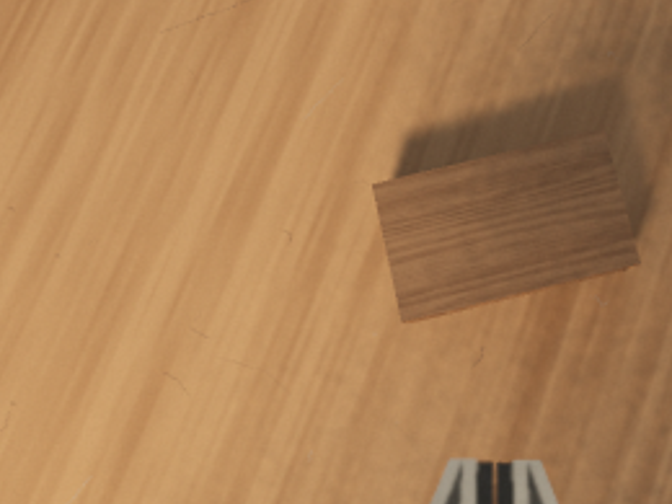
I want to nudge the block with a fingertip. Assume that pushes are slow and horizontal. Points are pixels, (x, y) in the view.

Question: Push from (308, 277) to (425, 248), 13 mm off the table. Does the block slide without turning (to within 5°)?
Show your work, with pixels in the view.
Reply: In the view, it goes mostly right.
The center of mass is at (504, 229).
The push's line passes through the center of mass.
Pushing right, through the center of mass, slides it with almost no turn.
Answer: Yes
